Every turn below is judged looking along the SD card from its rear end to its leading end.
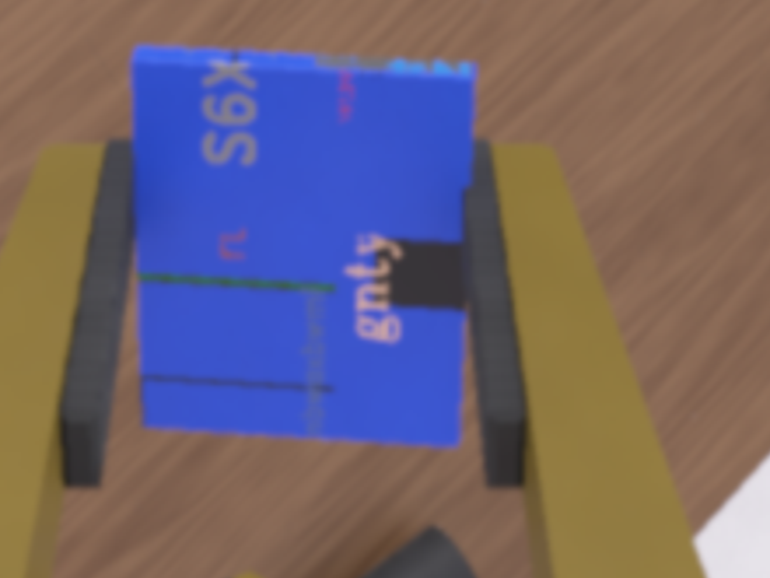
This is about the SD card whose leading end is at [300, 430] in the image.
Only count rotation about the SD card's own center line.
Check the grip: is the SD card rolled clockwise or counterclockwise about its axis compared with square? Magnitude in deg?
Clockwise, 5°
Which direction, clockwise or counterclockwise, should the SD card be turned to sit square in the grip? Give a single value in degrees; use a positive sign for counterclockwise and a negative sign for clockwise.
+5
